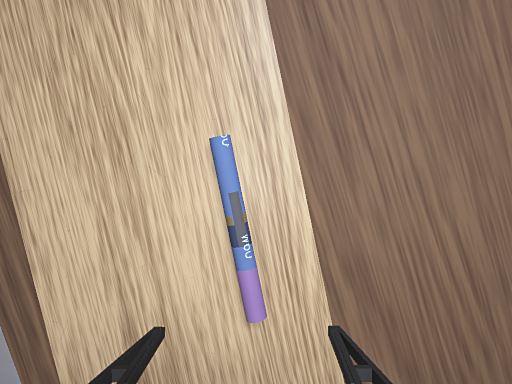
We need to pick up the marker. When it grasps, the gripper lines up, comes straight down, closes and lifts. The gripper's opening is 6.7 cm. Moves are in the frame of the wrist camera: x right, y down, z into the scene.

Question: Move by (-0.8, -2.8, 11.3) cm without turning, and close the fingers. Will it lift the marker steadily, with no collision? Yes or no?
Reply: Yes

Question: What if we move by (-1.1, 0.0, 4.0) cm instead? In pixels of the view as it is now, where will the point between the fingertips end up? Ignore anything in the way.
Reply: (228, 299)

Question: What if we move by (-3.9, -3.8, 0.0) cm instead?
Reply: (152, 237)
